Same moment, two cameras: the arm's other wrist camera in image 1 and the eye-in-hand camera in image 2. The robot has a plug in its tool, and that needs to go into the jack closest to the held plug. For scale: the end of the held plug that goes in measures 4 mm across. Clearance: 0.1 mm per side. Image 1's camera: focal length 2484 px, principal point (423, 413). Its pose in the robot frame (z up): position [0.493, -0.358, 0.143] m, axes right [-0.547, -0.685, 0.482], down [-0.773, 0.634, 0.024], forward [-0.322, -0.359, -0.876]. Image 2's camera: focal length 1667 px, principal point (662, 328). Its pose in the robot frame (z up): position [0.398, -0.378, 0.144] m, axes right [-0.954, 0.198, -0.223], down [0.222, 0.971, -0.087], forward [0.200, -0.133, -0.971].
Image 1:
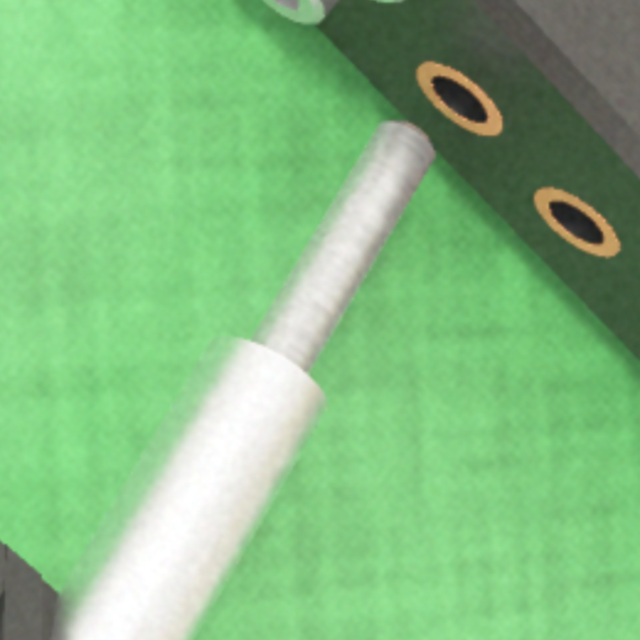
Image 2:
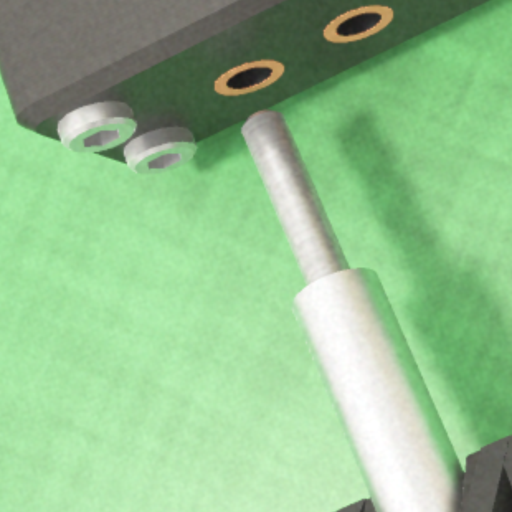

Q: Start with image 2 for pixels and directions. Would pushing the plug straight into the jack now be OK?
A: Not yet. Tilt the plug's back end 2.6° left and 7.5° away from the camera, pivoting on its leading end. Move the plug 1.2 mm toward the camera. Then slide it straight in.
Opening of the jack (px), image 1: (459, 99)
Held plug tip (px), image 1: (410, 134)
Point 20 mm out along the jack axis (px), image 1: (265, 348)
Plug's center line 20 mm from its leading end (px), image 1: (252, 403)
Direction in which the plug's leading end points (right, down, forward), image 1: [0.46, -0.82, 0.35]
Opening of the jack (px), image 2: (249, 77)
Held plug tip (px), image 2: (261, 118)
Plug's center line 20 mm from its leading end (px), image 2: (343, 311)
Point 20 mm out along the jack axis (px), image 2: (325, 282)
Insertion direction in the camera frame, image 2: [-0.37, -0.91, 0.17]
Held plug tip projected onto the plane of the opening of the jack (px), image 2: (248, 83)
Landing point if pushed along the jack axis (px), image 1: (443, 92)

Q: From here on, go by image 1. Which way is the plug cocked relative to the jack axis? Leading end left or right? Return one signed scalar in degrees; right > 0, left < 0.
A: -6.8

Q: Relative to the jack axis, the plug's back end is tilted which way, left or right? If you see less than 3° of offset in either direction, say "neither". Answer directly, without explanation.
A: Right
